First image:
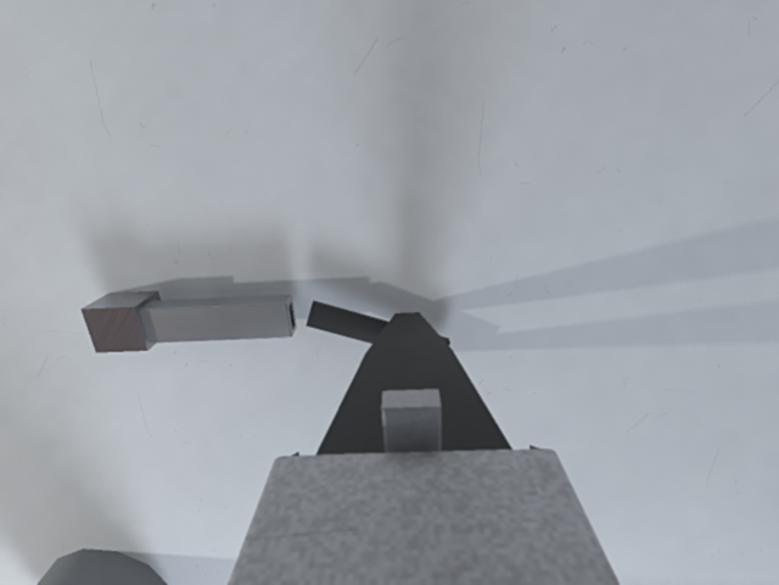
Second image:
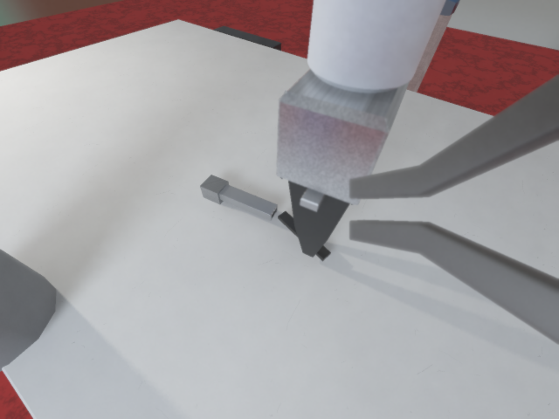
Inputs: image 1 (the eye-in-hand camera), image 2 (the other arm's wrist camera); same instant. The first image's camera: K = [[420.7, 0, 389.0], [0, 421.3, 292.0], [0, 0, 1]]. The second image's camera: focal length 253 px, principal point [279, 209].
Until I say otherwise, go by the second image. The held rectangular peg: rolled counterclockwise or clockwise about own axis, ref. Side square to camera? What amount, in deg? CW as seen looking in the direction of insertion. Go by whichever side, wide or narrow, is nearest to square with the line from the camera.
Unclear from this view: probably between 42° clockwise and 3° counterclockwise. I'd look again from closer, or from another side.
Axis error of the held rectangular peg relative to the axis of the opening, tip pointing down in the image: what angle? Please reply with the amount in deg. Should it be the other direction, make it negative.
-19
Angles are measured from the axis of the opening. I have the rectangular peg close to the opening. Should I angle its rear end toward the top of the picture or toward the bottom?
Top
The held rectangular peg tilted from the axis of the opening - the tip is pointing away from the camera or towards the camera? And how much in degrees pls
Away, 10°
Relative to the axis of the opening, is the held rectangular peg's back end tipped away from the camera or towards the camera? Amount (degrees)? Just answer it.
Towards, 10°
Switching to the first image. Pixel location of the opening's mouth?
[292, 316]
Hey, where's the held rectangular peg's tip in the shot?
[309, 313]
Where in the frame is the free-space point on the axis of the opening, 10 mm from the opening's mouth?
[314, 315]
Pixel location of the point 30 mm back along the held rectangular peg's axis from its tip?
[375, 331]
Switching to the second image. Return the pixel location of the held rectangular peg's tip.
[281, 214]
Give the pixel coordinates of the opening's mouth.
[274, 212]
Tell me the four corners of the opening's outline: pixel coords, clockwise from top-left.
[276, 207], [276, 210], [271, 218], [271, 215]
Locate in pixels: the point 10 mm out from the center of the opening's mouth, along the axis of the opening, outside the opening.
[282, 216]
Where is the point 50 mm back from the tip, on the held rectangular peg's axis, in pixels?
[316, 247]
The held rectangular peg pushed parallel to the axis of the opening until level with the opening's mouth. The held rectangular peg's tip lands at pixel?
[274, 211]
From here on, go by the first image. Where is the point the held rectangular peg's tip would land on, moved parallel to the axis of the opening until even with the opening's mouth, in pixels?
[291, 313]
